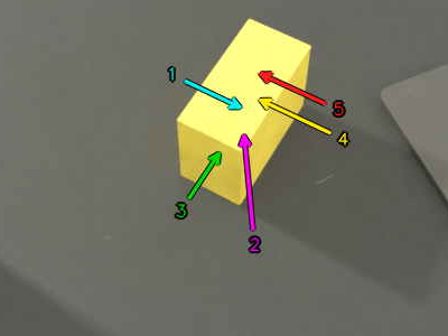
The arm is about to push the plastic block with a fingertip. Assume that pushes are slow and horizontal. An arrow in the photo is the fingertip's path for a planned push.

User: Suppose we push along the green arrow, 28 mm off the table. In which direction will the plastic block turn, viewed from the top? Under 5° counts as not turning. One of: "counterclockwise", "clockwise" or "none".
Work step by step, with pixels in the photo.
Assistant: The push goes from (189, 197) to (218, 153).
In the photo, it goes mostly up.
The center of mass is at (244, 112).
The push's line passes through the center of mass.
Pushing up, through the center of mass, slides it with almost no turn.
Answer: none
